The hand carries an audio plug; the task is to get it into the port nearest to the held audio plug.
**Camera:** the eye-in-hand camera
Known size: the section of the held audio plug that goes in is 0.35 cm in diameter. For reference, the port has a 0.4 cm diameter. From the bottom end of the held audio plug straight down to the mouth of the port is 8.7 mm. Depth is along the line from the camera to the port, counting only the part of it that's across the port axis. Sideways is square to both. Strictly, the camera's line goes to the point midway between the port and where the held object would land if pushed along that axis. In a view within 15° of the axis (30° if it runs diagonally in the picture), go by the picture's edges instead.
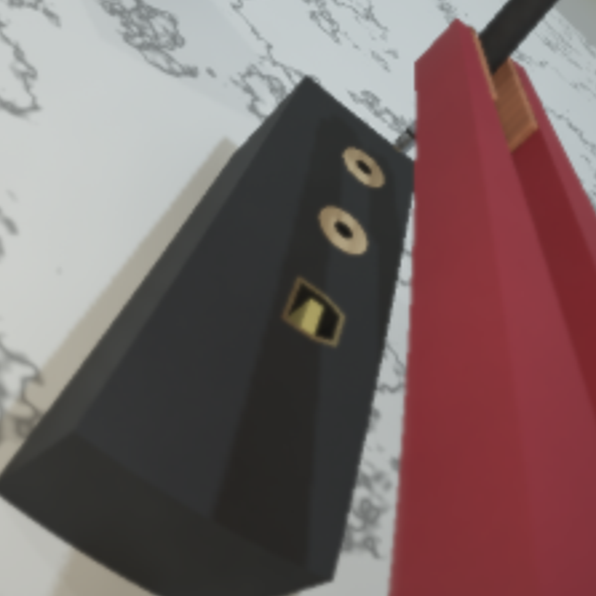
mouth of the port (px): [363, 167]
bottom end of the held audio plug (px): [399, 149]
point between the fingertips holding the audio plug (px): [469, 61]
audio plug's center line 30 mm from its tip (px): [502, 36]
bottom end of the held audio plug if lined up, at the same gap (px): [392, 139]
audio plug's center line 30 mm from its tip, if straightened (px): [506, 39]
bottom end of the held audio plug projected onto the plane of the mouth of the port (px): [370, 177]
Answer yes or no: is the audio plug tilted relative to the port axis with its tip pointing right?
yes
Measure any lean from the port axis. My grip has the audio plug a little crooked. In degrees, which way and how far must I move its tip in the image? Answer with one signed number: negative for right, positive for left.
2°
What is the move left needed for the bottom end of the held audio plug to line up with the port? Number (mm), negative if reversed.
2
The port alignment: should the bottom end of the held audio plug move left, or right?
left
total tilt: 2 deg
